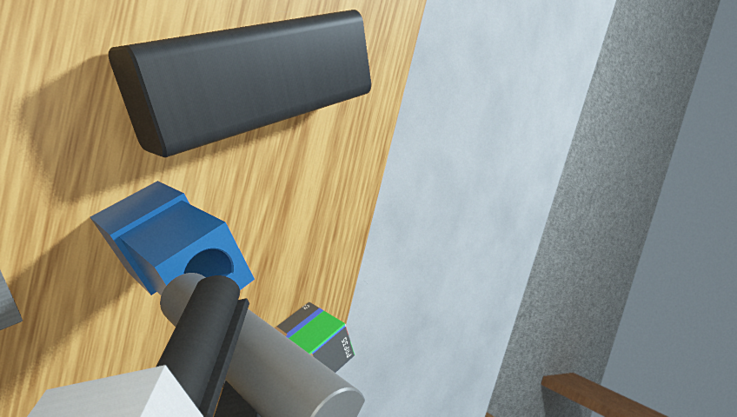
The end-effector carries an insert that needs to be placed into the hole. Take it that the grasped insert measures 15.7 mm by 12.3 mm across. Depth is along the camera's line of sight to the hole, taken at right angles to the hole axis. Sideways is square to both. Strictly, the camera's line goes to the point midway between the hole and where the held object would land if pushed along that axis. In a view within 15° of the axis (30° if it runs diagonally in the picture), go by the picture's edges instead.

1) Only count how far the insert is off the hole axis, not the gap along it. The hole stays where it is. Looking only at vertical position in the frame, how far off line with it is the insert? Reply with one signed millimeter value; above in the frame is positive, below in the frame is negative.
-10 mm
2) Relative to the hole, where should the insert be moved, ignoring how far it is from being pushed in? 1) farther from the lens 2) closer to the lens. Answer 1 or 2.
1
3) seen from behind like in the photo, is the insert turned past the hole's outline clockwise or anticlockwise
anticlockwise
